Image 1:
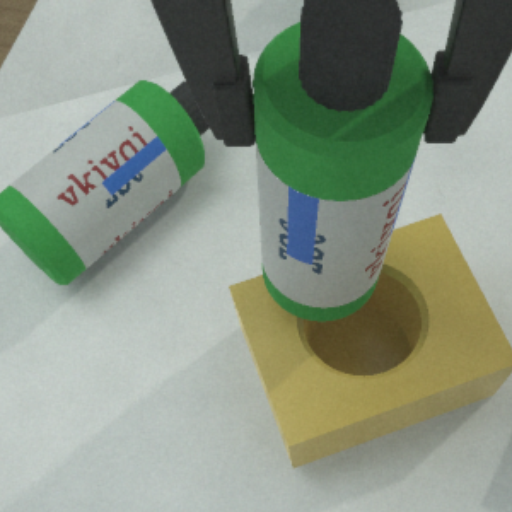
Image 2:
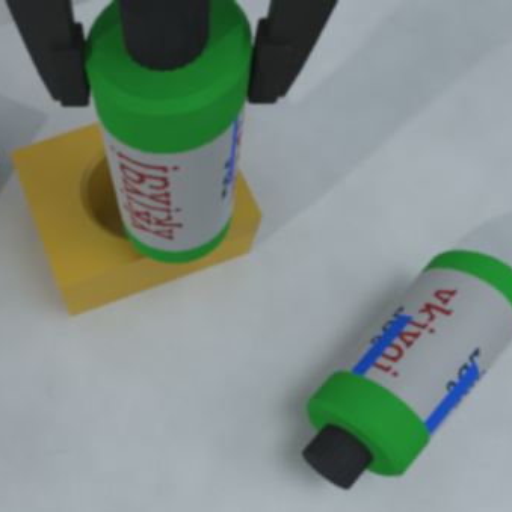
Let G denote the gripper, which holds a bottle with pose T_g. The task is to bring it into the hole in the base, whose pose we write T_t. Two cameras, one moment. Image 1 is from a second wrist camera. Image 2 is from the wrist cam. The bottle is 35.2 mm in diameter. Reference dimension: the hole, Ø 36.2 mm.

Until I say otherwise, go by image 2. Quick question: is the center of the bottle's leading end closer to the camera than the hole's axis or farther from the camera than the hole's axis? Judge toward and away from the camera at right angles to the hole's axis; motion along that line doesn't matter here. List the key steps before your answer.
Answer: Image 2: bottom at (177, 217), hole at (138, 187)
Image 1: bottom at (319, 272), hole at (362, 318)
Let g be the gap along the axis, d the offset away from image 2's camera, and s the offset to the right in image 2
s ≈ 13.2 mm
In image 2 it looks -10.1 mm out along the axis: 0.54 g + 0.84 d - 0.05 s = -10.1
In image 1 it looks 12.2 mm out along the axis: 0.46 g - 0.88 d - 0.11 s = 12.2
Solving: g = 3.7 mm, d = -13.6 mm
Answer: Closer

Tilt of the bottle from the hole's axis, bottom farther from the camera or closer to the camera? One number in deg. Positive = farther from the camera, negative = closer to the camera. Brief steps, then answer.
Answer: If it were straight, the bottle would be seen about 30° from end-on
It's seen about 30° from end-on
Its rear end leans 30 - 30 = 0°
Answer: 0

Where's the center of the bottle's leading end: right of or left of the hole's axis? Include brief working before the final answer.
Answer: Bottom at (177, 217), hole at (138, 187)
Gap along the axis ≈ 3.7 mm
Pushed straight in, it lands at (176, 223)
Its miss has a component of 38.9 px right
Scale that way ≈ 2.95 px/mm
Offset = 38.9 / 2.95 = 13.2 mm
Answer: Right

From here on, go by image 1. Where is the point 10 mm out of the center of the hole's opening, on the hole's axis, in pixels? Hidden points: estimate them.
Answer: (364, 301)

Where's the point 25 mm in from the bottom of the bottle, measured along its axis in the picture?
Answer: (326, 222)

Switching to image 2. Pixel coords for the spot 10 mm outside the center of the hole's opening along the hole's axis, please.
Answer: (137, 170)

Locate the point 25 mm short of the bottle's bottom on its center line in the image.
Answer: (174, 172)

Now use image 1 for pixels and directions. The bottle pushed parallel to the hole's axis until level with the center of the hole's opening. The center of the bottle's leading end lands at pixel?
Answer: (319, 278)

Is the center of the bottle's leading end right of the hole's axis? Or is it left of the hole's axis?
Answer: Left

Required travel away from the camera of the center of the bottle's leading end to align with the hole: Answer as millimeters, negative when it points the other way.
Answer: -13.0
